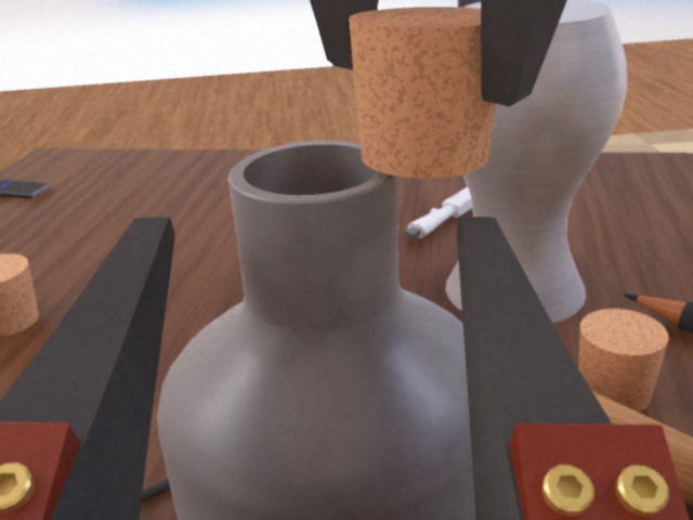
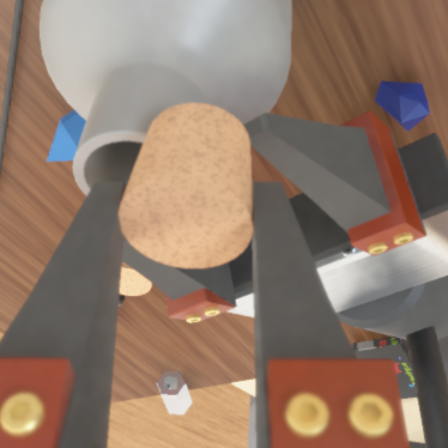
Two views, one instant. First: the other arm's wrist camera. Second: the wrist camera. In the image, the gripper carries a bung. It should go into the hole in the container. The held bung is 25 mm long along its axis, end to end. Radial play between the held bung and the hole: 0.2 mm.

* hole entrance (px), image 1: x=312, y=167
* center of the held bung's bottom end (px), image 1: x=424, y=157
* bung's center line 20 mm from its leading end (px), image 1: x=427, y=44
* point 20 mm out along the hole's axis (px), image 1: x=303, y=57
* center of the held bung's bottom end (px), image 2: x=198, y=145
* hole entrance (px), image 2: x=135, y=179
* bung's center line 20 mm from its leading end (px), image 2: x=188, y=209
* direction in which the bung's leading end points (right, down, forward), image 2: [0.09, -0.73, 0.68]
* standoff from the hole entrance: 1 mm
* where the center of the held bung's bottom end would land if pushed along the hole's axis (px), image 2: x=199, y=142
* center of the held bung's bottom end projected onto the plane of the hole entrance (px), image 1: x=424, y=160

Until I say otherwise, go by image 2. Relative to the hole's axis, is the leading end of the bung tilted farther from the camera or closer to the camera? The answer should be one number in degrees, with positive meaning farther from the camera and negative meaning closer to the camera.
3

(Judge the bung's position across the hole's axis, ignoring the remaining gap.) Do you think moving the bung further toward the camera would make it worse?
Yes

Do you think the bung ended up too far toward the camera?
Yes

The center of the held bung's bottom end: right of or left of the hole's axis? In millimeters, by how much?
right, 13 mm

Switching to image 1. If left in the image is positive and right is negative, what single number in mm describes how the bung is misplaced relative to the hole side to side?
-21 mm
